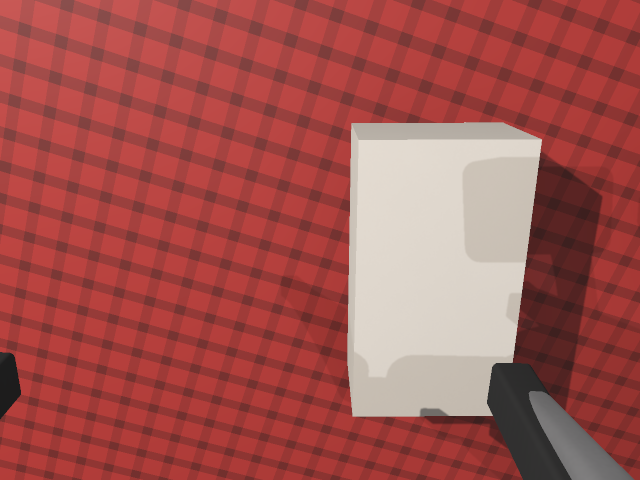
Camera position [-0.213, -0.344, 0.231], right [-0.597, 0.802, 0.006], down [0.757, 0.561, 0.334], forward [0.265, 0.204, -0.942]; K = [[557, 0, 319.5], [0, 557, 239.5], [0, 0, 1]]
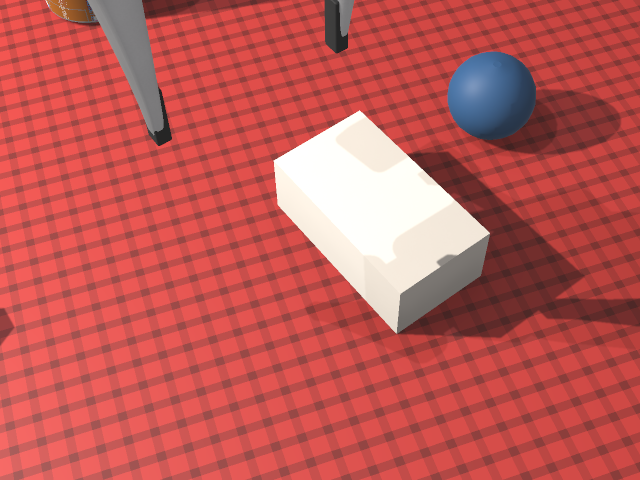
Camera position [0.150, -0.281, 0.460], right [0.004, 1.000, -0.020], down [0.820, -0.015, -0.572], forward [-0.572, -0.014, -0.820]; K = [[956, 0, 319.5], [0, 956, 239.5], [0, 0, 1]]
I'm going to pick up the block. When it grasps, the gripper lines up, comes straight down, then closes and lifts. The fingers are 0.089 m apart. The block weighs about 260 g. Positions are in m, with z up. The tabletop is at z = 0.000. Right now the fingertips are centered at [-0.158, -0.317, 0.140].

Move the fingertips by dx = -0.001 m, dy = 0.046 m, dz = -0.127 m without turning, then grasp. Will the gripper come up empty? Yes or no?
Yes

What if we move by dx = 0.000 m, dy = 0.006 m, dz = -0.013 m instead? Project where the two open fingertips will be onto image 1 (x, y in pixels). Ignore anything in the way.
[75, 352] and [490, 361]

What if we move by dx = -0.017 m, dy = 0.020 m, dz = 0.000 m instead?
[159, 365] and [629, 374]

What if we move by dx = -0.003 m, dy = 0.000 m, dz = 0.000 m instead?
[26, 363] and [498, 373]

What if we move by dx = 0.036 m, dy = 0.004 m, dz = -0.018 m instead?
[2, 445] and [376, 452]
